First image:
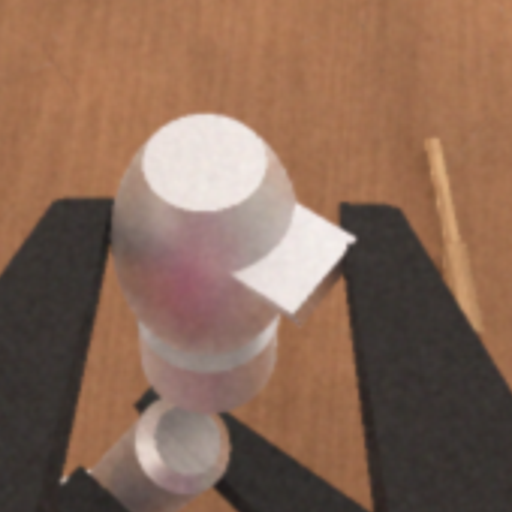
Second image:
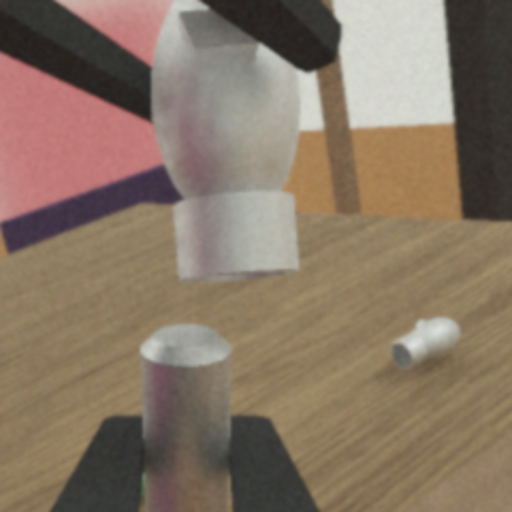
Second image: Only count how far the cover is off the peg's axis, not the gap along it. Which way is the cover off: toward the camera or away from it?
Away from the camera, 6 mm.
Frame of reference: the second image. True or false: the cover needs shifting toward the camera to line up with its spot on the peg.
True
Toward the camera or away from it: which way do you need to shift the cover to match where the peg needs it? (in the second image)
Toward
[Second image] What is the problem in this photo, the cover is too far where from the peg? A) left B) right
B
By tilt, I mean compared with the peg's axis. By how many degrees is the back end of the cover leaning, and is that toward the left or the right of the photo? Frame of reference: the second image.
5°, toward the left.
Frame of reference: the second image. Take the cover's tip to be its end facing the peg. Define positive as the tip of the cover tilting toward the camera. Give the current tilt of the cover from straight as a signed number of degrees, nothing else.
20
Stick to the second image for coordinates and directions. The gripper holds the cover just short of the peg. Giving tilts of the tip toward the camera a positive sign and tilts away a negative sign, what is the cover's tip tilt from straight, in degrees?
+20°
